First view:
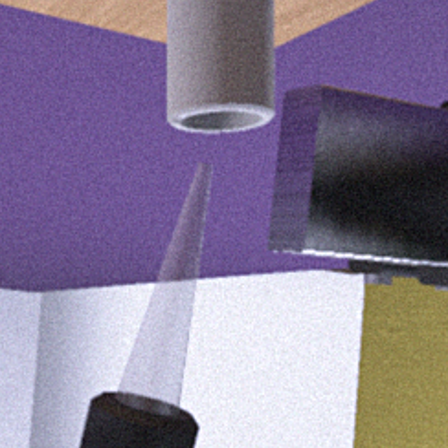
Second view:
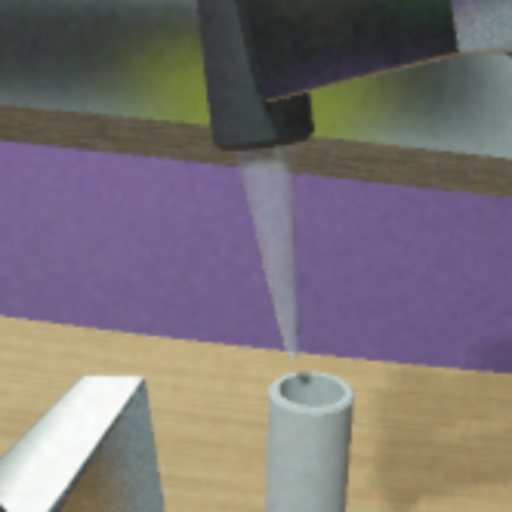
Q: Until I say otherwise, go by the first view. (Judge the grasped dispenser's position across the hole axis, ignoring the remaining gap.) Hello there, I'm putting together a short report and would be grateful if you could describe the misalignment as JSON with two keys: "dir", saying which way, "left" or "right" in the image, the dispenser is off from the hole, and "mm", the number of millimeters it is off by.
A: {"dir": "left", "mm": 1.5}

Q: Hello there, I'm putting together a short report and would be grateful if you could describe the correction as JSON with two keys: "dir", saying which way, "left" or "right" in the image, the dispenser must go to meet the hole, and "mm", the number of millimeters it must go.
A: {"dir": "right", "mm": 1.5}

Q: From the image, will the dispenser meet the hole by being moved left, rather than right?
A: No

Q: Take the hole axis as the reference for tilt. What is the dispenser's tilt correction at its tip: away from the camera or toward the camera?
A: The tip needs 5.6° away from the camera.

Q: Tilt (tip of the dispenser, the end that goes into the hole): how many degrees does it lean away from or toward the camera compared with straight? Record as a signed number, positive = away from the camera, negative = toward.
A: -5.6°

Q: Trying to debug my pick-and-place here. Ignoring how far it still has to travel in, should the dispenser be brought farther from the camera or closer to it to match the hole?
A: Closer

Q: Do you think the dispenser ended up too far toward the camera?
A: No

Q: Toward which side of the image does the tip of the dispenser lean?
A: Right

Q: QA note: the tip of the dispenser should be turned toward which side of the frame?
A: Left
